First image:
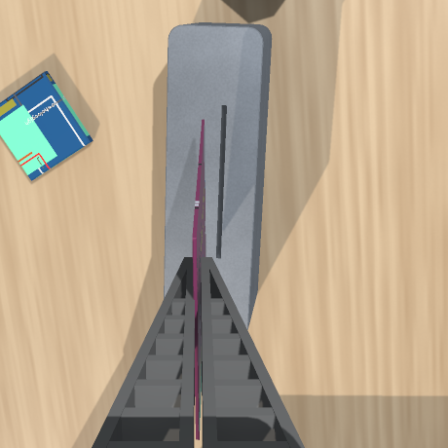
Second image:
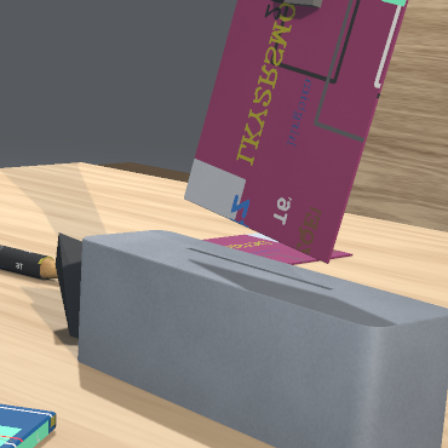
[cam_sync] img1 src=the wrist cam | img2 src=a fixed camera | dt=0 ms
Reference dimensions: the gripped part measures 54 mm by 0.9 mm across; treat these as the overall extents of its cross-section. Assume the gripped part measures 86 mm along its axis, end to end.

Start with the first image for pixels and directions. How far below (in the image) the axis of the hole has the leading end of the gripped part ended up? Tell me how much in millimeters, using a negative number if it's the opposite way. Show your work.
Leading end at (204,196), hole at (221,184)
Gap along the axis ≈ 10.8 mm
Pushed straight in, it lands at (209,188)
Its miss has a component of 5.1 px down in the image
Scale that way ≈ 2.78 px/mm
Offset = 5.1 / 2.78 = 1.8 mm
=> 1.8
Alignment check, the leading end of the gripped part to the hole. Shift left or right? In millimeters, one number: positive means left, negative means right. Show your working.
Leading end at (204,196), hole at (221,184)
Gap along the axis ≈ 10.8 mm
Pushed straight in, it lands at (209,188)
Its miss has a component of 12.0 px left
Scale that way ≈ 2.84 px/mm
Offset = 12.0 / 2.84 = 4.2 mm
=> -4.2
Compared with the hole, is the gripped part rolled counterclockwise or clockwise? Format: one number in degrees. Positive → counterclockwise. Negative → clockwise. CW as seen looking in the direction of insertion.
2
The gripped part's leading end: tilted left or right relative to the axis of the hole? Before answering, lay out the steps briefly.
Leading end at (204,196)
50 mm back along its center line: (200,268)
If it were straight, that would be at (172,244)
The difference has a component of 27.0 px right
At about 3.65 px/mm, that's 27.0 / 3.65 = 7.4 mm
Its rear end leans asin(7.4 / 50) = 9° that way, so its leading end points left
=> Left
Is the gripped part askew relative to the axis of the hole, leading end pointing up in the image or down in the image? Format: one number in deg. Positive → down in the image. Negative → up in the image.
-8
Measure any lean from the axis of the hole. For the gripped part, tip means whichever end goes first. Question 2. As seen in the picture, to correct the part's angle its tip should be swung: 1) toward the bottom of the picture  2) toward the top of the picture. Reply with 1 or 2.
1
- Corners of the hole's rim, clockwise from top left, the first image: (221,106), (226,107), (220,257), (216,256)
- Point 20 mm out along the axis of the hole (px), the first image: (212,199)
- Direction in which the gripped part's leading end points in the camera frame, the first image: [0.03, -0.40, 0.91]
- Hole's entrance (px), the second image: (255,267)
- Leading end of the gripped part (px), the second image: (252,229)
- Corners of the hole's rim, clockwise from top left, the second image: (187,248), (191,248), (332,288), (327,289)
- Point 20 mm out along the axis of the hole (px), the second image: (261,192)
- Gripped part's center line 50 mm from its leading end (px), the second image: (306,38)
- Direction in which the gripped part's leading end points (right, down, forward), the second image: [-0.26, 0.94, 0.22]
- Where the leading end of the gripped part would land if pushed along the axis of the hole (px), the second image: (249,270)
